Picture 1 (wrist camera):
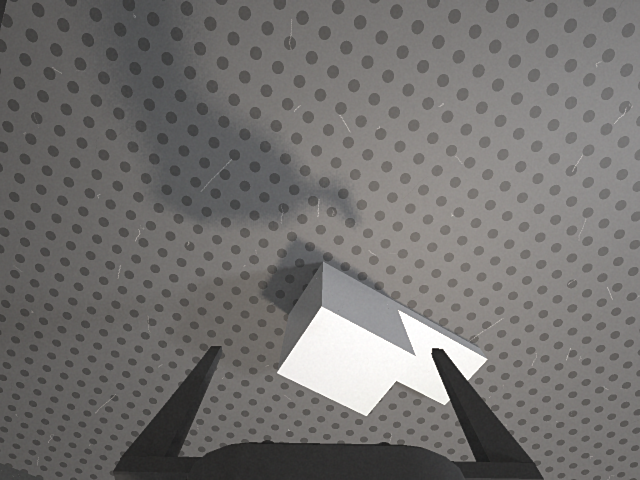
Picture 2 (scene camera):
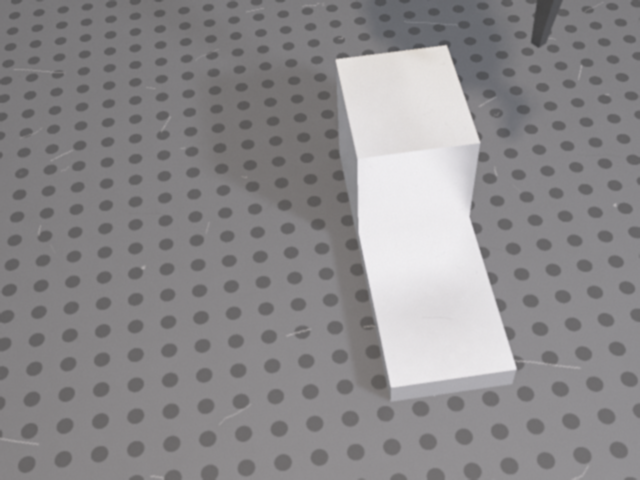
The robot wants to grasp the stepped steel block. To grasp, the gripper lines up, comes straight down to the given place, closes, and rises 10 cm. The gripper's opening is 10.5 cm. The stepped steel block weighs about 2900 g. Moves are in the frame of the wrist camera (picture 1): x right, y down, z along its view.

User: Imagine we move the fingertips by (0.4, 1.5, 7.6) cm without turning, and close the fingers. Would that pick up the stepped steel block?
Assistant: No
